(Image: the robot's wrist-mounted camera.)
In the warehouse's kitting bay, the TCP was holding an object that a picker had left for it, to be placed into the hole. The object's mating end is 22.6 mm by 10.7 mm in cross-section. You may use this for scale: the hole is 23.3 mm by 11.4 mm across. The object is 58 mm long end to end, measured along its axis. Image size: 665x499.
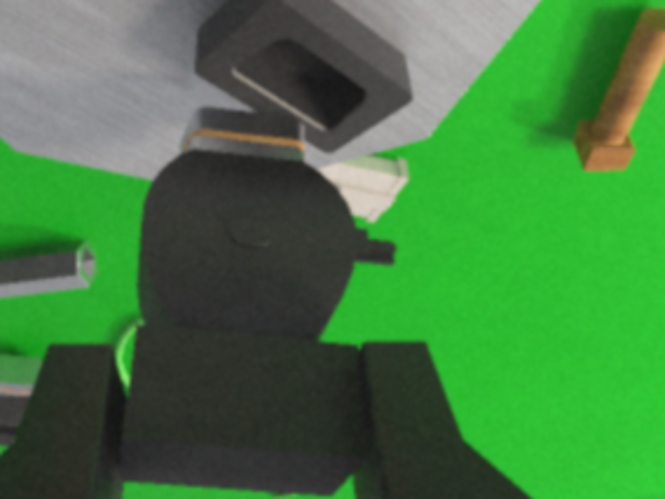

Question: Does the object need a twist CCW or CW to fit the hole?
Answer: It needs a 32° twist CW.
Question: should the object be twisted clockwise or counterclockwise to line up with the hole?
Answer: clockwise
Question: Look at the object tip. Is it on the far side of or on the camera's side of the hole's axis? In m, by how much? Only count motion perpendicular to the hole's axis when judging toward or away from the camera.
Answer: far side, 0.0110 m
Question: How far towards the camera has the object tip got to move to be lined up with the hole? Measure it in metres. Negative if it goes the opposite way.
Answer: 0.0110
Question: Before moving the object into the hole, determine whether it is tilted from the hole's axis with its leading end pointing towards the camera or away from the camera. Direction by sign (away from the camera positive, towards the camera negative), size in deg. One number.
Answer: 0
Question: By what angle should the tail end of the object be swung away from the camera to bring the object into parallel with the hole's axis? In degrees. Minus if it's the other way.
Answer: 0
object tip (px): [245, 130]
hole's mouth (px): [305, 85]
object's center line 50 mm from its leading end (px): [237, 409]
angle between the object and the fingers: 4 degrees
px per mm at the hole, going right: 6.0
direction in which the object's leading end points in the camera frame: [0.03, -0.76, 0.64]
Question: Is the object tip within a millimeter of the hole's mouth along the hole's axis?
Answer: yes
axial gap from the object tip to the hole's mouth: 0.0002 m
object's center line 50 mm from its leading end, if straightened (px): [237, 409]
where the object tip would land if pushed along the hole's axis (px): [245, 129]
